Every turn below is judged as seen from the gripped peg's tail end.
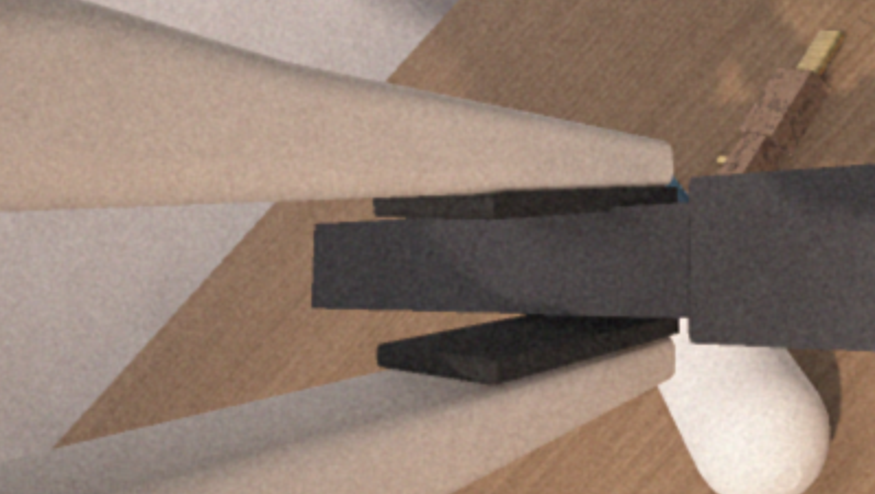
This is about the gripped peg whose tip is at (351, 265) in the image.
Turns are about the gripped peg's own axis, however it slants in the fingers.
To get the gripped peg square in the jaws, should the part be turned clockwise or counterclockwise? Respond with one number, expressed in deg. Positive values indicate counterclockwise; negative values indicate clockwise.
5.8
